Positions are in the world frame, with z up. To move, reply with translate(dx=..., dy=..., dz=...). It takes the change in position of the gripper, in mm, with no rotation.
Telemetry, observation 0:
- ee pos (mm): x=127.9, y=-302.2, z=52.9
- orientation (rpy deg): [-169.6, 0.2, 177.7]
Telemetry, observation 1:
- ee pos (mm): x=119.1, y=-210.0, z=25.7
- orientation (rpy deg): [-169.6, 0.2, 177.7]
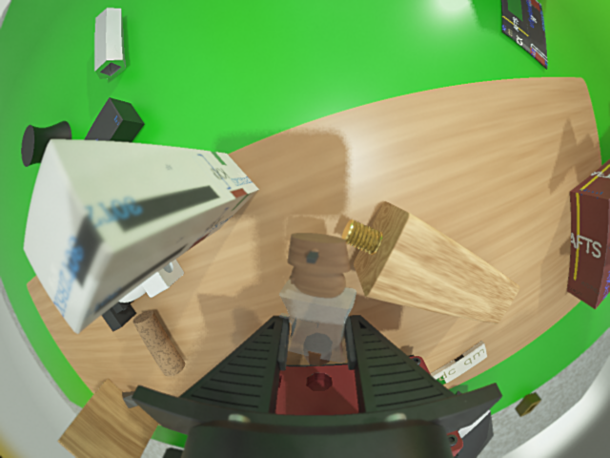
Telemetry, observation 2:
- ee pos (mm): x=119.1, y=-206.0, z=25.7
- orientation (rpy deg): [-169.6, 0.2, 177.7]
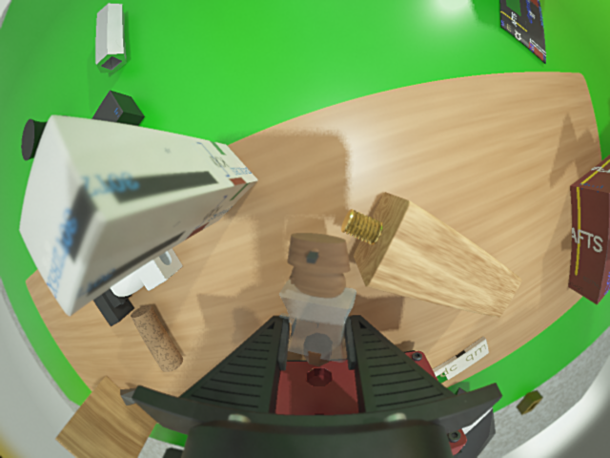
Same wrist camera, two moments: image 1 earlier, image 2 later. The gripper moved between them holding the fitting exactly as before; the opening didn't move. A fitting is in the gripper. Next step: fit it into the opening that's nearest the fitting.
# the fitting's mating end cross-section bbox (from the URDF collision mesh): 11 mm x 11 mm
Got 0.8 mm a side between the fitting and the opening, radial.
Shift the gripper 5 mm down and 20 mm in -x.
translate(dx=-20.0, dy=0.0, dz=-5.0)
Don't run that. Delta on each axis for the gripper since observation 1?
x=0.0, y=4.0, z=0.0
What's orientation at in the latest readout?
[-169.6, 0.2, 177.7]
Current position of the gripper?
x=119.1, y=-206.0, z=25.7
